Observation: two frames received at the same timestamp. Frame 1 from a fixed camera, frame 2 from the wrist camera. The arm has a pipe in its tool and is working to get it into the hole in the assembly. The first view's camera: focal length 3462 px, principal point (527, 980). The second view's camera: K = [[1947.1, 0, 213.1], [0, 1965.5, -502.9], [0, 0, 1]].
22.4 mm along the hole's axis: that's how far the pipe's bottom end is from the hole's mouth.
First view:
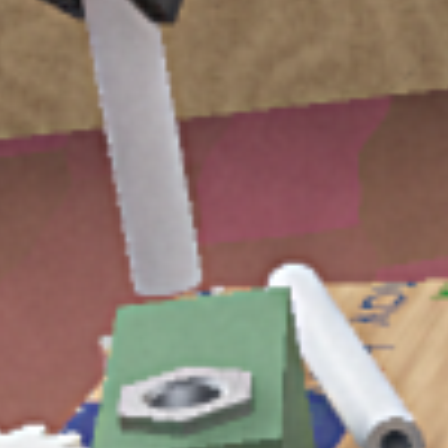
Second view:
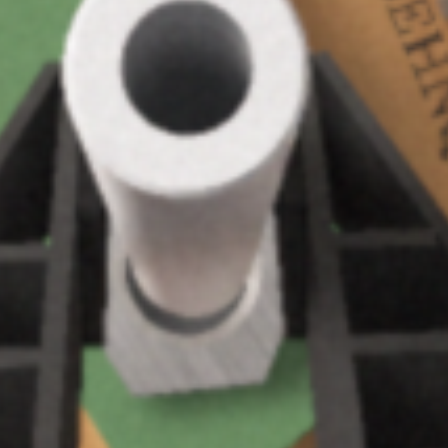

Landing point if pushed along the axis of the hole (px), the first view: (187, 393)
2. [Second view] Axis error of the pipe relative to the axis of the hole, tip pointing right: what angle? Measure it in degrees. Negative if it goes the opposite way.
0
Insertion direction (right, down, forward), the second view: [-0.01, 0.43, 0.90]
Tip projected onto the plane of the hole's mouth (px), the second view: (193, 265)
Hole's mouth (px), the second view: (187, 266)
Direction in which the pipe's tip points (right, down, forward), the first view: [0.12, 0.86, 0.50]
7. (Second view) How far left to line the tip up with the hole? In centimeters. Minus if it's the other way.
0.1
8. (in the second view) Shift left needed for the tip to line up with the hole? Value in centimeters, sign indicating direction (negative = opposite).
0.1
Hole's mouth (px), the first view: (184, 392)
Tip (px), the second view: (192, 248)
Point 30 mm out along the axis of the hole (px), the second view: (186, 243)
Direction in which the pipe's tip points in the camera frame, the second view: [-0.01, 0.43, 0.90]
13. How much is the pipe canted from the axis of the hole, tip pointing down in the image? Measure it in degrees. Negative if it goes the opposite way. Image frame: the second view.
0
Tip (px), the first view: (168, 284)
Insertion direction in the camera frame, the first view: [0.12, 0.86, 0.50]
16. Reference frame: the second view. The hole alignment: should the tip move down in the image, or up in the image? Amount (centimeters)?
0.0 cm
